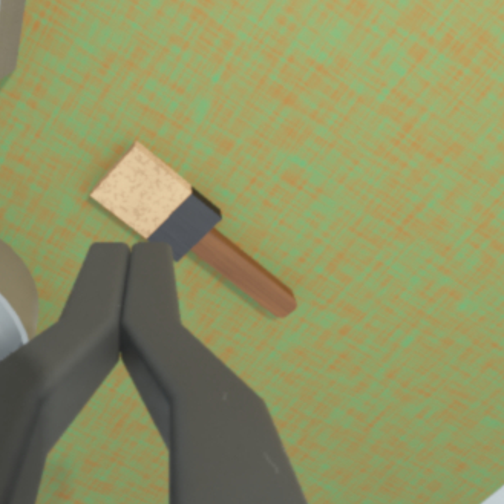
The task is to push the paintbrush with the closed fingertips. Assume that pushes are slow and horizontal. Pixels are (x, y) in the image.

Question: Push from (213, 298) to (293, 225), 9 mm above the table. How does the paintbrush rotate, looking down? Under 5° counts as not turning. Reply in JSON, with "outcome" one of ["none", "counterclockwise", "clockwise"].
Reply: {"outcome": "counterclockwise"}
